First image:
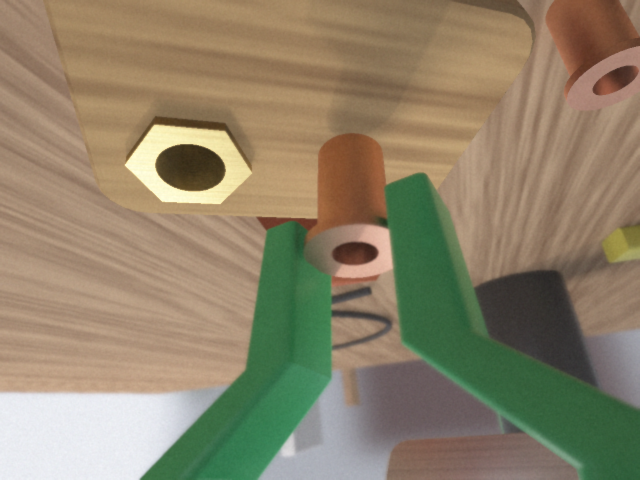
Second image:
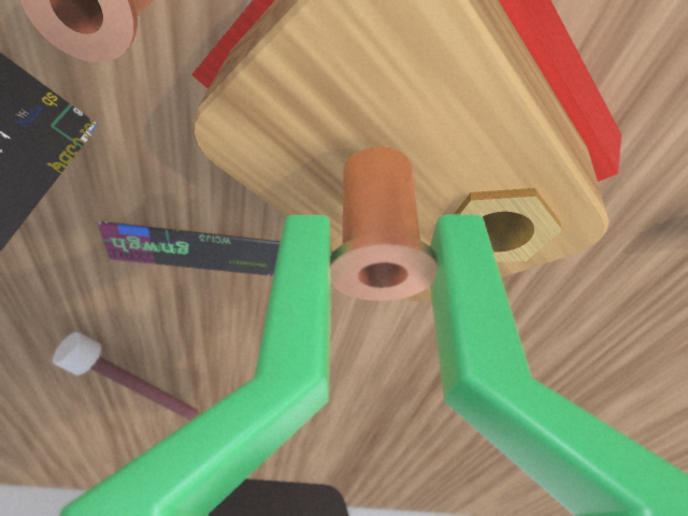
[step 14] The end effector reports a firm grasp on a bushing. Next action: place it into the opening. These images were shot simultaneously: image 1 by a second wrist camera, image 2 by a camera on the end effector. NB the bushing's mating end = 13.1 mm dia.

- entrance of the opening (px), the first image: [191, 169]
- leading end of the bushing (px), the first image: [350, 157]
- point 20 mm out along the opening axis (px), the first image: [187, 253]
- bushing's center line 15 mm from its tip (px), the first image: [353, 218]
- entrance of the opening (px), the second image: [500, 232]
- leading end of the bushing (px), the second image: [377, 172]
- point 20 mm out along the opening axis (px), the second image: [508, 313]
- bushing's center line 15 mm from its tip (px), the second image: [380, 237]
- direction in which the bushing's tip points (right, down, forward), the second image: [0.00, -0.84, 0.54]
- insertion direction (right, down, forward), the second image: [0.14, -0.80, 0.59]
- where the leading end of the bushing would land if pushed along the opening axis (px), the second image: [378, 163]
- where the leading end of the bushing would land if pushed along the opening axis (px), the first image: [347, 149]

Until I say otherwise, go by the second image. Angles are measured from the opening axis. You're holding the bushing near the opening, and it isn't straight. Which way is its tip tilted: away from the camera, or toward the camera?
toward

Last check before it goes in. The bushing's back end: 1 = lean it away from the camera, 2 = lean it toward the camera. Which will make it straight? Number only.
2

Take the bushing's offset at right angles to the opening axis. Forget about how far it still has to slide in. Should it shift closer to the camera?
No

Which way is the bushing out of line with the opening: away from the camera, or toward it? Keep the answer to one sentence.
It is out of line toward the camera.

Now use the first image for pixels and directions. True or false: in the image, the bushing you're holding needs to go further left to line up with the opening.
True

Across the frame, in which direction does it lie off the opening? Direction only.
right
